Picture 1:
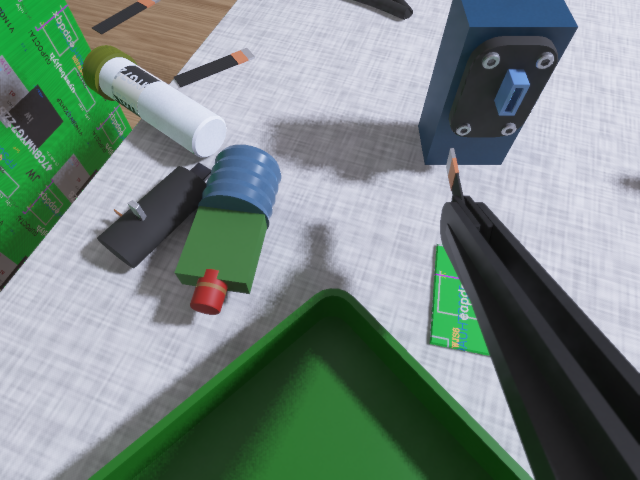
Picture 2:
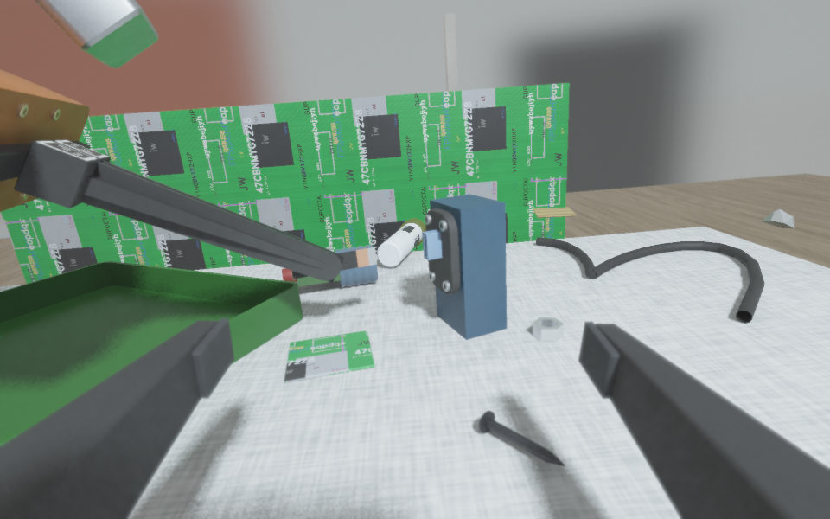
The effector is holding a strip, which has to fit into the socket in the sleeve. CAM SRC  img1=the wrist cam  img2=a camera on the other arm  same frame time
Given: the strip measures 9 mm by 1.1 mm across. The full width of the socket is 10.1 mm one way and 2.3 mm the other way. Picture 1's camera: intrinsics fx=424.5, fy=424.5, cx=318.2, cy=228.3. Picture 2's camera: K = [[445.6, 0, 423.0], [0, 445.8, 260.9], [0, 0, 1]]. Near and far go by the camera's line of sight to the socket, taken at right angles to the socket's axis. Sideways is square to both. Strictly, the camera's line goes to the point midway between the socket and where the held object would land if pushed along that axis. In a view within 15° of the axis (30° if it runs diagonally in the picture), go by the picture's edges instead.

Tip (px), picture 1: [449, 157]
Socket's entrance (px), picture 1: [513, 100]
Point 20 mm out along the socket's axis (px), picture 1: [529, 145]
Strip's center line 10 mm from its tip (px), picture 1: [454, 181]
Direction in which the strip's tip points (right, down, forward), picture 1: [0.01, -0.85, 0.53]
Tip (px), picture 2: [375, 255]
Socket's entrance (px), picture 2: [425, 246]
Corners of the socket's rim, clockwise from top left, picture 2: [423, 235], [425, 236], [426, 256], [424, 255]
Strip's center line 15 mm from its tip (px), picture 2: [347, 260]
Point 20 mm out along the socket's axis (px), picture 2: [386, 253]
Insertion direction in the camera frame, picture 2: [0.91, -0.18, 0.36]
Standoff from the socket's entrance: 19 mm
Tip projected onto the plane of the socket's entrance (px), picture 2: [409, 249]
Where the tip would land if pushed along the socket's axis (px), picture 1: [441, 116]

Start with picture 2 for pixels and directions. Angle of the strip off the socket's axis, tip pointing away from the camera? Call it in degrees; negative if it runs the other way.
0

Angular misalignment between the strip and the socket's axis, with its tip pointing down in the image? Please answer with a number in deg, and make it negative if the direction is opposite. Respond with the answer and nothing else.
1

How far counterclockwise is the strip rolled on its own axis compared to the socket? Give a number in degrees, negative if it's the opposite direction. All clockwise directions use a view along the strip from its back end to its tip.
6

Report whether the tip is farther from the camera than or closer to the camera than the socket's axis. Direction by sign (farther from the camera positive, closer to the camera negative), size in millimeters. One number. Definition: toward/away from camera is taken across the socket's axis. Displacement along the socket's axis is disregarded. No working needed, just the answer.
24

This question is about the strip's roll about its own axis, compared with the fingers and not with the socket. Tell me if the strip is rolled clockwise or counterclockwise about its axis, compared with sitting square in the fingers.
Counterclockwise
